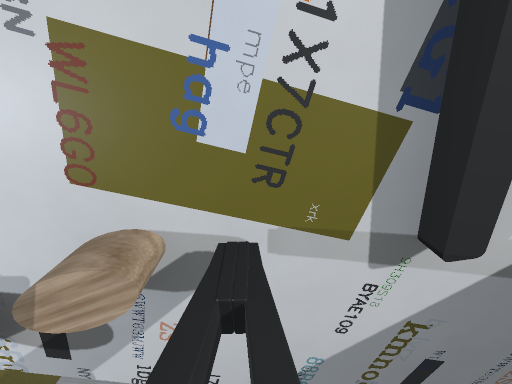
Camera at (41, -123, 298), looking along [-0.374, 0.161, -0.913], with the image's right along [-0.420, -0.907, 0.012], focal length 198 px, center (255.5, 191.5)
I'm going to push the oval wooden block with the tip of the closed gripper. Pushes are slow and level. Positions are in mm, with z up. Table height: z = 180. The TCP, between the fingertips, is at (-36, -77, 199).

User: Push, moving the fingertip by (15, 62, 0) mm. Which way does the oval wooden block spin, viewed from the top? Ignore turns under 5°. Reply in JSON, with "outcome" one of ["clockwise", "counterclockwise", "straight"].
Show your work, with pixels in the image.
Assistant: The push goes from (238, 256) to (145, 270).
In the image, it goes mostly left.
The center of mass is at (97, 278).
The push's line passes through the center of mass.
Pushing left, through the center of mass, slides it with almost no turn.
Answer: {"outcome": "straight"}
